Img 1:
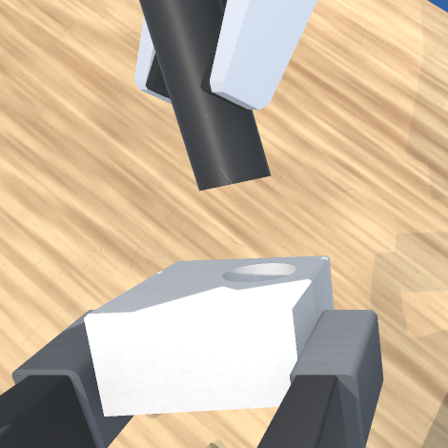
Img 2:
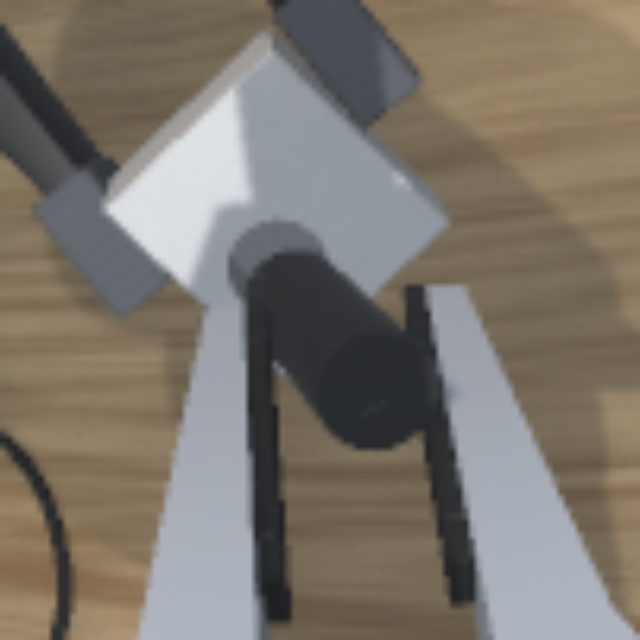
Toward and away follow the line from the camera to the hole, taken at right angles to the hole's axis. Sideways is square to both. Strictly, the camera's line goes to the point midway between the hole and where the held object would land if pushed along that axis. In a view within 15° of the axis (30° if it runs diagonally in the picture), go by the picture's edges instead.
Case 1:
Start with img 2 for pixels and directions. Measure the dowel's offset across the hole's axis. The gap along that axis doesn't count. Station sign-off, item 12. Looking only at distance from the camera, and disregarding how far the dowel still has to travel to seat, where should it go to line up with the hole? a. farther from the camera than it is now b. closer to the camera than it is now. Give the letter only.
a

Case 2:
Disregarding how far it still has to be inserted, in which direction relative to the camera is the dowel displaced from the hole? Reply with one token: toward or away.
toward

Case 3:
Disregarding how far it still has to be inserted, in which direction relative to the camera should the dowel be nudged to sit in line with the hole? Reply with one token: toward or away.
away

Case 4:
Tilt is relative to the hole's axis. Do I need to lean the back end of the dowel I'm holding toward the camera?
No.

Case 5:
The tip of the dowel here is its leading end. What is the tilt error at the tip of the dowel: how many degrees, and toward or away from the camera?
4° away from the camera

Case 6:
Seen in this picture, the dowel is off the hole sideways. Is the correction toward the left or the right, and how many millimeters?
Toward the left, 1.5 mm

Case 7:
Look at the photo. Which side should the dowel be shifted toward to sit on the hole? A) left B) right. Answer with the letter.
A

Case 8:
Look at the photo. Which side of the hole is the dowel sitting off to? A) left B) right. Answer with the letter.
B

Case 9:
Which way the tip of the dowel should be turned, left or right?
It should be turned to the right.
